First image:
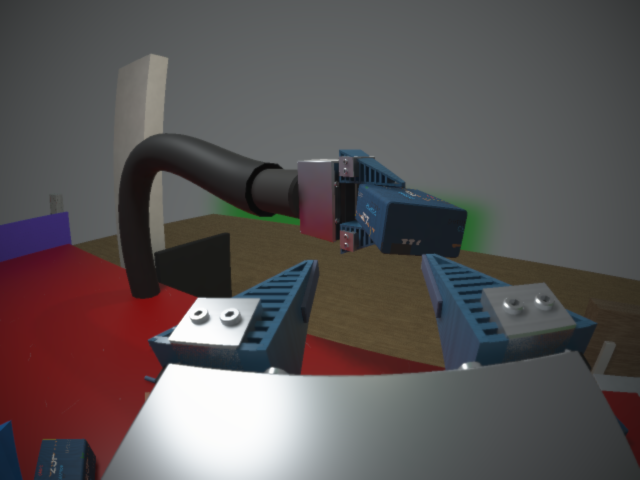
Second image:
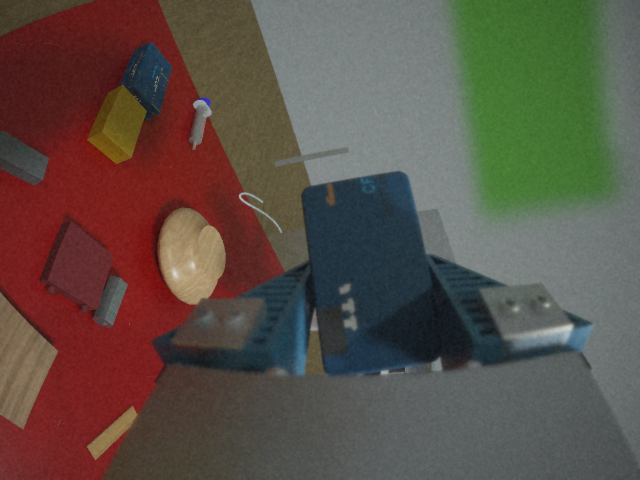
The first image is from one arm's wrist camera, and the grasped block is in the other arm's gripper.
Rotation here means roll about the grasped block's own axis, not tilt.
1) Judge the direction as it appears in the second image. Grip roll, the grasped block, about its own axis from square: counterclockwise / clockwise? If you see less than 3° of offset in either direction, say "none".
counterclockwise

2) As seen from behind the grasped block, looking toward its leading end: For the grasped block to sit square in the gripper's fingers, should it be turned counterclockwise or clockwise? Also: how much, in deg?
clockwise, 7°
